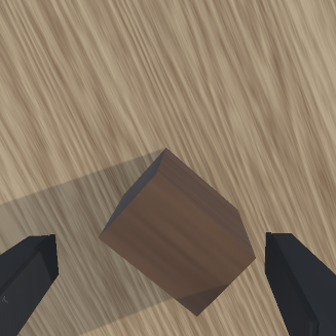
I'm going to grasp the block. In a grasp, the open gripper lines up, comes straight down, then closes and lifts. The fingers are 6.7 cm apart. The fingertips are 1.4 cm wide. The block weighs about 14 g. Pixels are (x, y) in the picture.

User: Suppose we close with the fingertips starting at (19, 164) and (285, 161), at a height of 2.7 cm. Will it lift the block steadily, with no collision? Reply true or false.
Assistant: false
